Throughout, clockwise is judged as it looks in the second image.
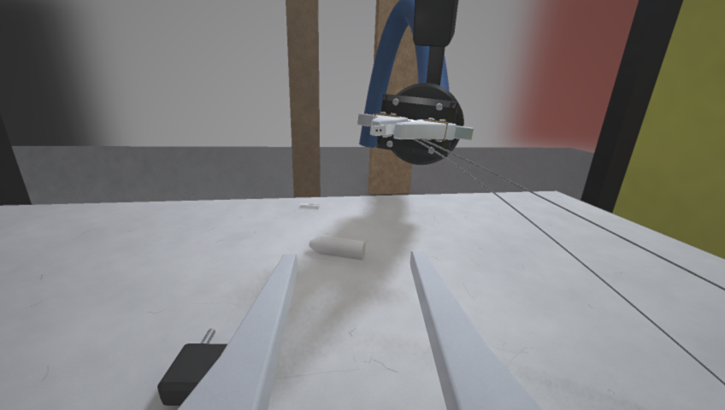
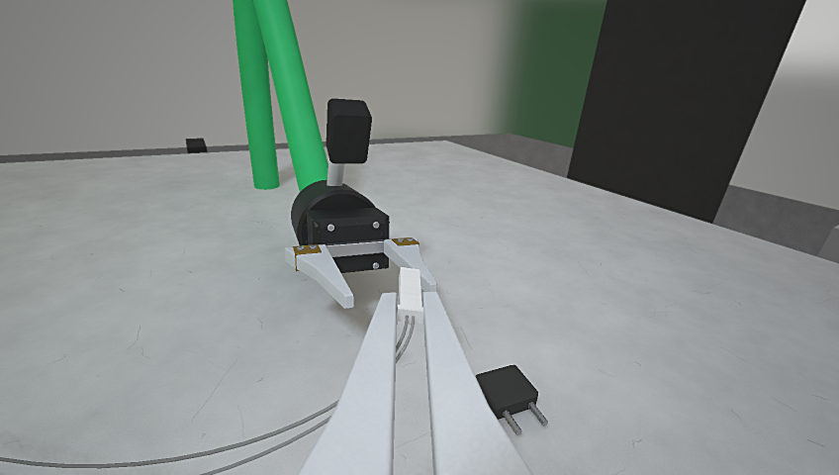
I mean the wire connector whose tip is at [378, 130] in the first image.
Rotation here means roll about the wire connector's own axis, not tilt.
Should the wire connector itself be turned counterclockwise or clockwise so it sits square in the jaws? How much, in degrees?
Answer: Counterclockwise, 10°
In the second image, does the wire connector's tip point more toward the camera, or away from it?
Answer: Away
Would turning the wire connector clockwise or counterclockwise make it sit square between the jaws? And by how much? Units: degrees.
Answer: Counterclockwise, 10°
